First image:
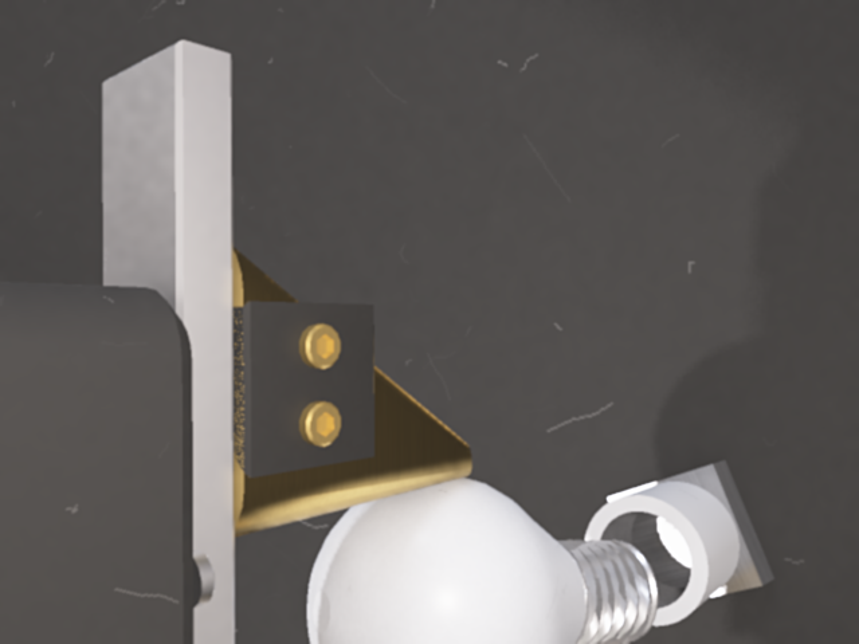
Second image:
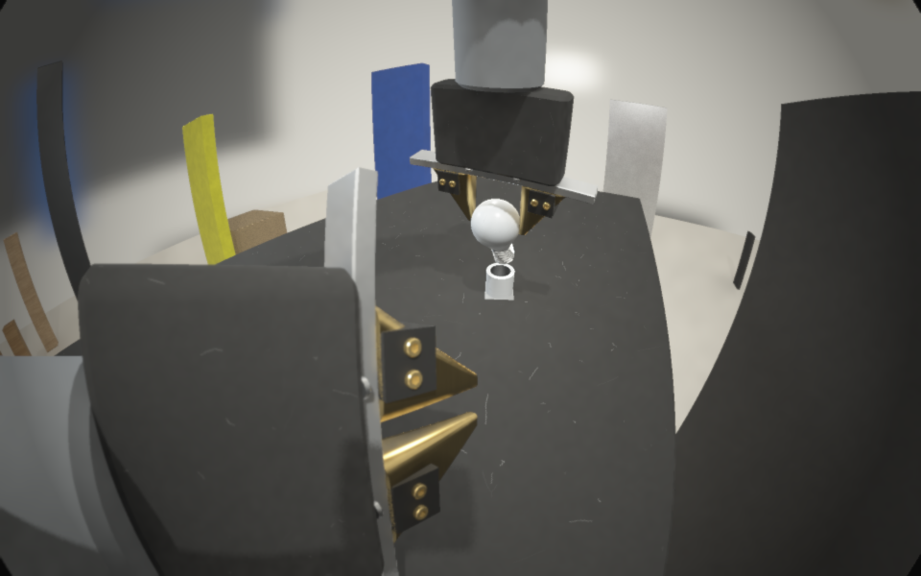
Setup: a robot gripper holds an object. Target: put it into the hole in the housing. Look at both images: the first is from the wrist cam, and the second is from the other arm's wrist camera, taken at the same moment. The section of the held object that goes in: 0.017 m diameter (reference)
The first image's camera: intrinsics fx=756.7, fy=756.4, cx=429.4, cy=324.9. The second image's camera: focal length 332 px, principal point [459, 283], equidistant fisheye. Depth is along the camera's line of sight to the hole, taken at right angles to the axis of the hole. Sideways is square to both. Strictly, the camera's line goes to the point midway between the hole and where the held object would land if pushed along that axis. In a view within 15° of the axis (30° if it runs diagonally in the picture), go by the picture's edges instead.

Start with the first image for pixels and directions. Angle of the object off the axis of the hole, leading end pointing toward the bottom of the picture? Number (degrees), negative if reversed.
17

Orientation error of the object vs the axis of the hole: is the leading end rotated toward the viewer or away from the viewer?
toward
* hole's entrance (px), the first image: [643, 559]
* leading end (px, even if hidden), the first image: [621, 590]
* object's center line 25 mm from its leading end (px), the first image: [508, 598]
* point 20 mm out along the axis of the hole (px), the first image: [598, 584]
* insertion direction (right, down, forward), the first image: [0.59, 0.04, 0.81]
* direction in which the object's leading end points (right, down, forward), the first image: [0.83, 0.14, 0.54]
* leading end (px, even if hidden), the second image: [504, 257]
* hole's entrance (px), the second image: [500, 270]
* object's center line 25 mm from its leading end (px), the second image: [499, 236]
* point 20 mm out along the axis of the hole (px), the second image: [501, 250]
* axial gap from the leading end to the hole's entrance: 13.4 mm
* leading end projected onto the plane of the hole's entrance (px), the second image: [503, 270]
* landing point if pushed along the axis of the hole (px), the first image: [649, 573]
